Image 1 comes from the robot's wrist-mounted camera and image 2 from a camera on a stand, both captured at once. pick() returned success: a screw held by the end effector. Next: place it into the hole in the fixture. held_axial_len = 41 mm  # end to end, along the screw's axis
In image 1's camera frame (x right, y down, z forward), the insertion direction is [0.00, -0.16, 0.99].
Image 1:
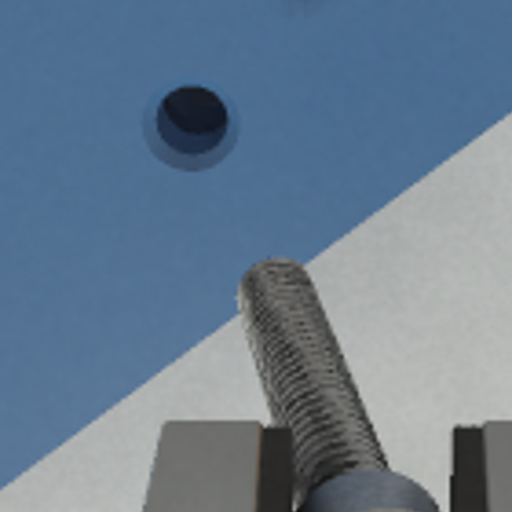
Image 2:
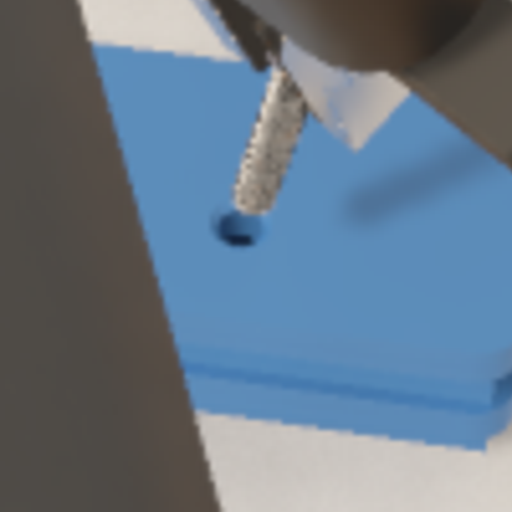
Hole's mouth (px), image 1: (190, 124)
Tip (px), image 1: (274, 292)
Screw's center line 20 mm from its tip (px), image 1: (317, 414)
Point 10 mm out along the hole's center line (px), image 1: (178, 163)
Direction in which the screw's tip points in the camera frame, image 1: [-0.19, -0.15, 0.97]
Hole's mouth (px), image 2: (240, 223)
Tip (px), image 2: (253, 196)
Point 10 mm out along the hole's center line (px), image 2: (243, 178)
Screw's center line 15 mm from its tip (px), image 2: (274, 138)
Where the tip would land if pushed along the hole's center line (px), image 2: (248, 287)
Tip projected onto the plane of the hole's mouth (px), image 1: (287, 198)

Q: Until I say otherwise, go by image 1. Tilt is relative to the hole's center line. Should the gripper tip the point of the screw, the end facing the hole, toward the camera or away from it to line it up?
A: Toward the camera

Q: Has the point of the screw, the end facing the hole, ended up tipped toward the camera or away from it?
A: Away from it

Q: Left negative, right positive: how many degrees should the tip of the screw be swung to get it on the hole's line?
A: 11°

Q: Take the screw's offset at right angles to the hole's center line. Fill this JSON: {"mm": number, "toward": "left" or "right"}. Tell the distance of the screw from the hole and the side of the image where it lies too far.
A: {"mm": 9.5, "toward": "right"}

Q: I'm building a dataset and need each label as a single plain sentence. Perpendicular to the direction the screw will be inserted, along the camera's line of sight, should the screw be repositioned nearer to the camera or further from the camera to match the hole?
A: It should be repositioned nearer to the camera.

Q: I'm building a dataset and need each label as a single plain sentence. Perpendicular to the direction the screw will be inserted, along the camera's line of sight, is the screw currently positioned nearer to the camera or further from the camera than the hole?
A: It is positioned further from the camera.

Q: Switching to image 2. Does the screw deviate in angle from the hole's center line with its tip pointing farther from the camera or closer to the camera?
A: Farther

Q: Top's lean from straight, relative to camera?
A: 7° toward the camera.
